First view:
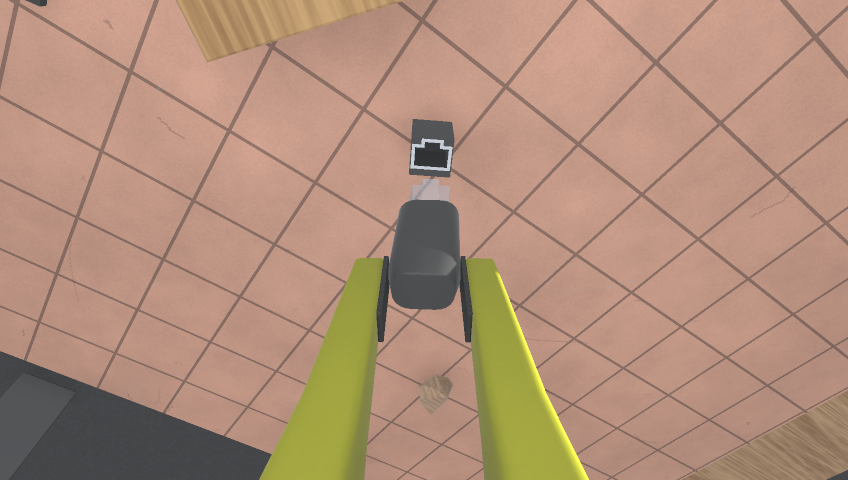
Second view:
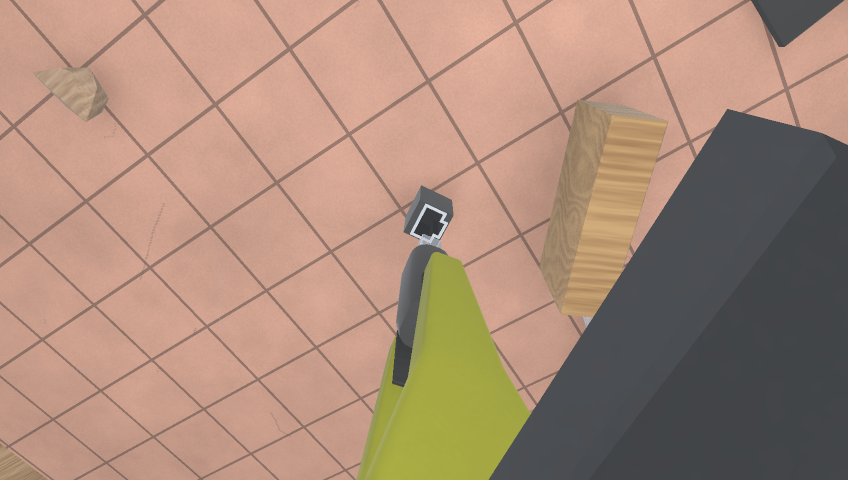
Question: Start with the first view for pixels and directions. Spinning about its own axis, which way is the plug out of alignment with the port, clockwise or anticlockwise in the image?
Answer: It's out anticlockwise.

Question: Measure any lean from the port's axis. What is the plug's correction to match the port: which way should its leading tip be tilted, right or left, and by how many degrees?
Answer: Left, 2.6 degrees

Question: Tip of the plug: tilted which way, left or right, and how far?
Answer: 2.6° to the right

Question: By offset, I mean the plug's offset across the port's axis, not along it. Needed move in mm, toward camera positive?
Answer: 0.8 mm

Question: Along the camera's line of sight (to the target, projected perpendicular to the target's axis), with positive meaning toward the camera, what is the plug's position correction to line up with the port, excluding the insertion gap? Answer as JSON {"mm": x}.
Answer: {"mm": 0.8}
